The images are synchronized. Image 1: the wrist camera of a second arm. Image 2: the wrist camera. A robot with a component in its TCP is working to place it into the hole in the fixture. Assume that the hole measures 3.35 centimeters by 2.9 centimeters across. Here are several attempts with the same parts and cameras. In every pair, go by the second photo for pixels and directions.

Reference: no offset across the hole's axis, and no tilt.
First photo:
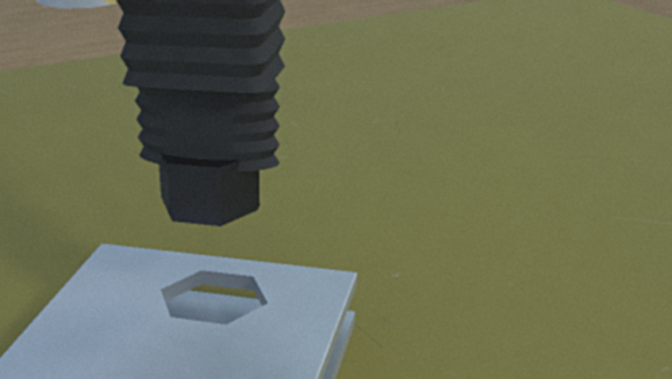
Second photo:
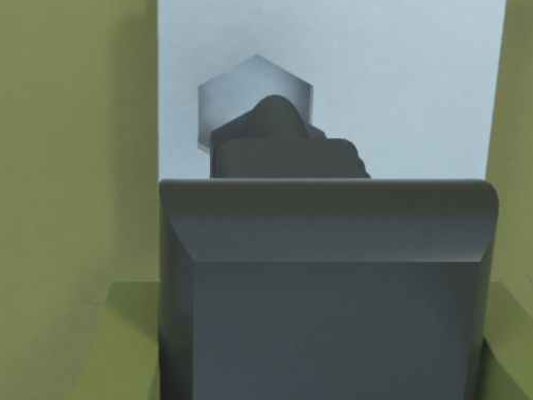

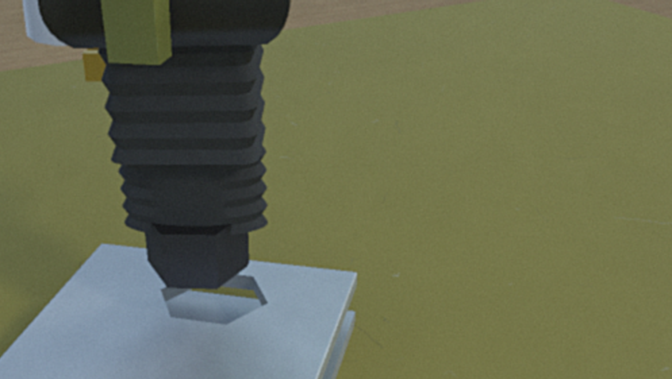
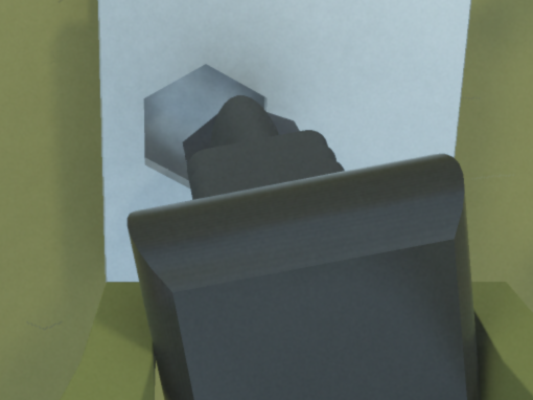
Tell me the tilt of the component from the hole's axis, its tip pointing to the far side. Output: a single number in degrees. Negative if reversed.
-1

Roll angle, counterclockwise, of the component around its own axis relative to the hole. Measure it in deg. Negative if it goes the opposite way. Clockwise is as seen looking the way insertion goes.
10

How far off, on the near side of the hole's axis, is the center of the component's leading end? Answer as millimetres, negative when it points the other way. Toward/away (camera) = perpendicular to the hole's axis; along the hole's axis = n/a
-3.0

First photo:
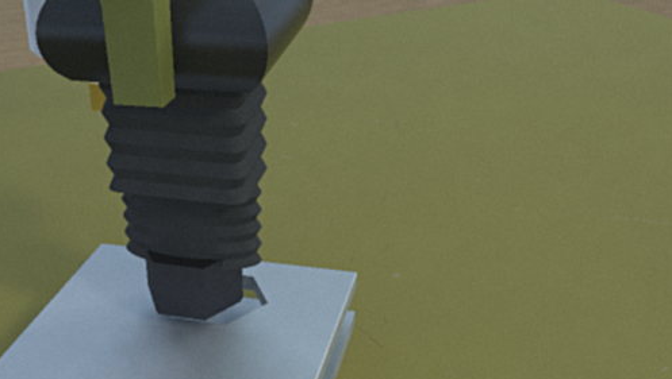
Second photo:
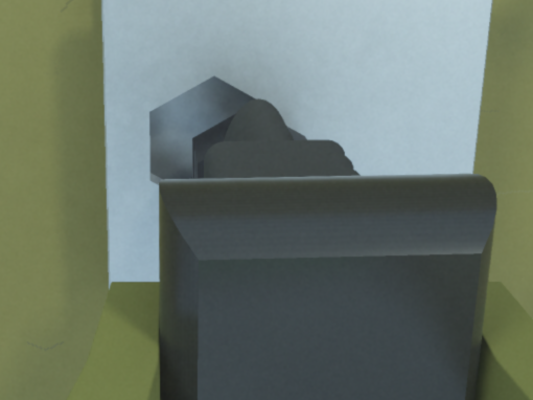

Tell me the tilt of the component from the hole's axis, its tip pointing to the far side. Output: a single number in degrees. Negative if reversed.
0

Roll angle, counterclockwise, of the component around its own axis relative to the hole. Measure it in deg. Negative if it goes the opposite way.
0

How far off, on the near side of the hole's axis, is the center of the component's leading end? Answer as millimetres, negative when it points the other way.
-4.6

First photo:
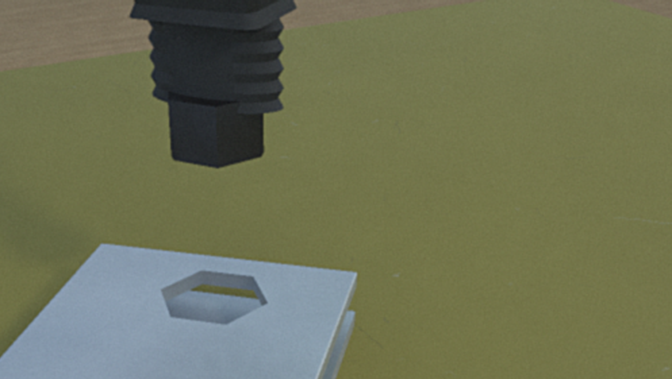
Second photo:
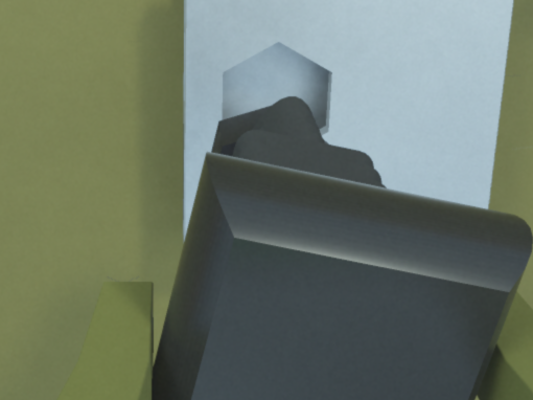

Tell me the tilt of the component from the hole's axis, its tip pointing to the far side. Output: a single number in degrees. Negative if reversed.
0

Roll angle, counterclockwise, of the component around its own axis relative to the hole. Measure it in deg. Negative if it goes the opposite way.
-12

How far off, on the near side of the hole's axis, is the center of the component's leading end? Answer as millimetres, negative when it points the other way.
2.6

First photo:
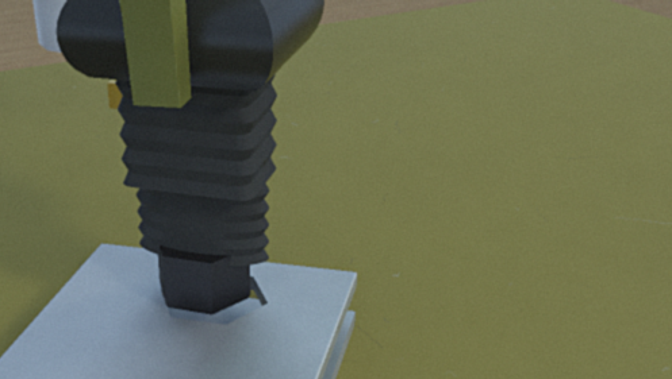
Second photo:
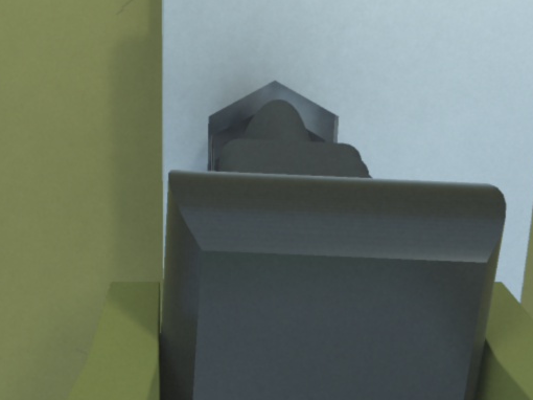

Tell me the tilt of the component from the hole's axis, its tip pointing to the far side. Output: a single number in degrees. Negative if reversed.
1

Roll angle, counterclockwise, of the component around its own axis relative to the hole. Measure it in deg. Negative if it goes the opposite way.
-3

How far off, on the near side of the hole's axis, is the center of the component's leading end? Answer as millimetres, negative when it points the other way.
-2.8

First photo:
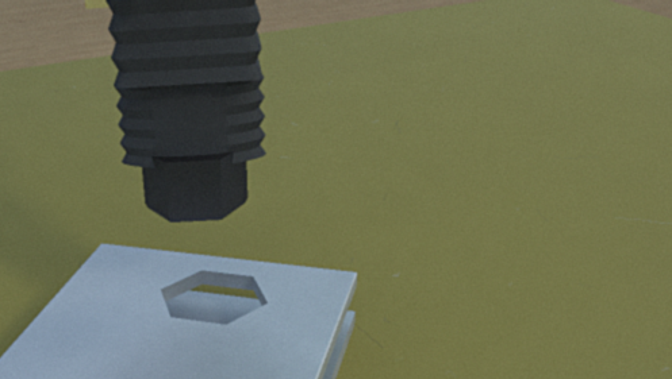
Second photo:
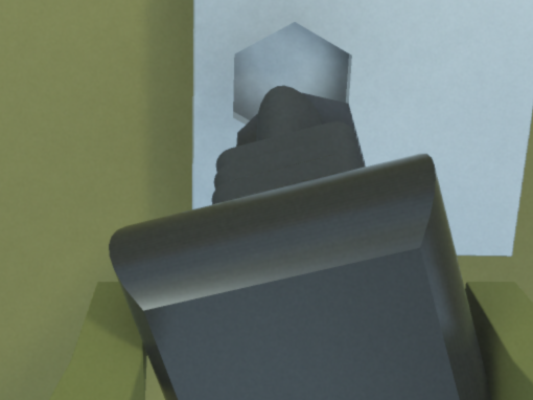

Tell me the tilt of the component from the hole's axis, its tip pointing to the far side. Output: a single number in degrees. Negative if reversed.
-1

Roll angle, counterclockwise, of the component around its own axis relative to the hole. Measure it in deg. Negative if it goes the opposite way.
18

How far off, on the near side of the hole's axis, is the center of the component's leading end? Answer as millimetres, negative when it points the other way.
-3.8
